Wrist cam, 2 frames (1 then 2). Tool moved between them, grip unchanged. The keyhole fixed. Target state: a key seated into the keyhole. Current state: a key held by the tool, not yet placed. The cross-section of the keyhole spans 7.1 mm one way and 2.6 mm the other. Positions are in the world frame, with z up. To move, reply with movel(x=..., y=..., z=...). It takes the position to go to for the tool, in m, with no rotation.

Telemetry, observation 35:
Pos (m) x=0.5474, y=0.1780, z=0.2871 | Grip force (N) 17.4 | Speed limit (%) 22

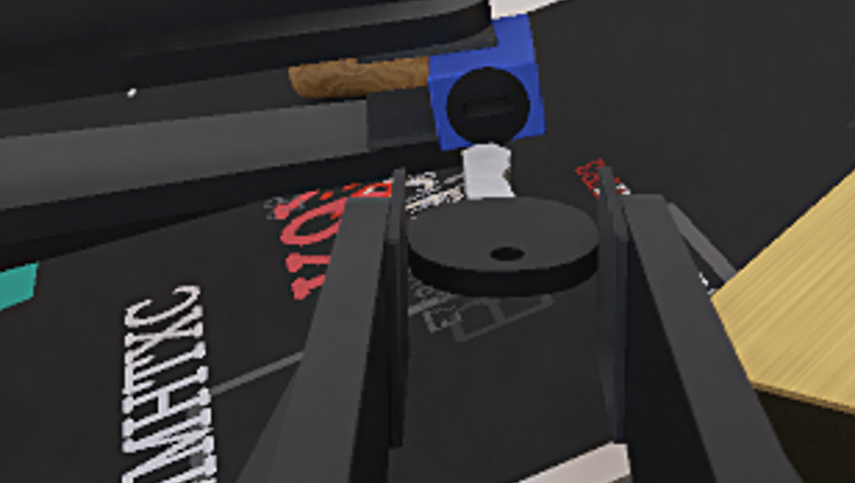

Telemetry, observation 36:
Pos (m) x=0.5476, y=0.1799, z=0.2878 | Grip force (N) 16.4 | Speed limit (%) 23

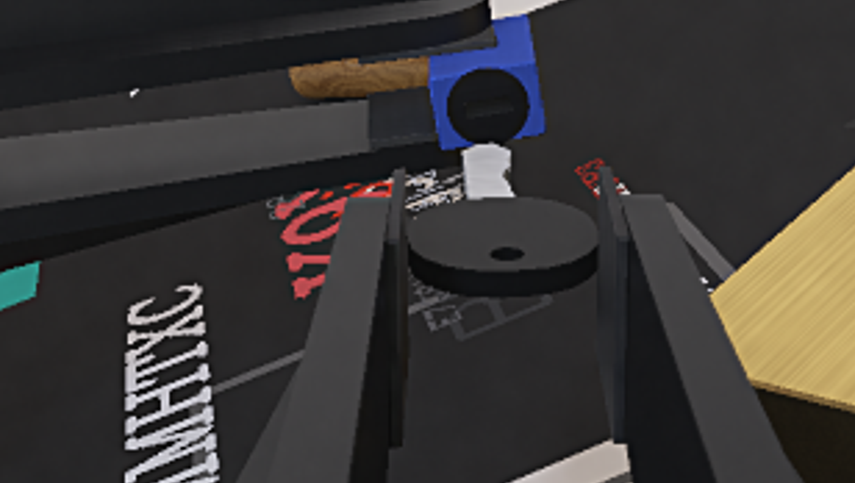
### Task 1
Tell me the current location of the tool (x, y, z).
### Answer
x=0.5476, y=0.1799, z=0.2878

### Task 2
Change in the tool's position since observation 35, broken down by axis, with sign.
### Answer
x=0.0002, y=0.0019, z=0.0007
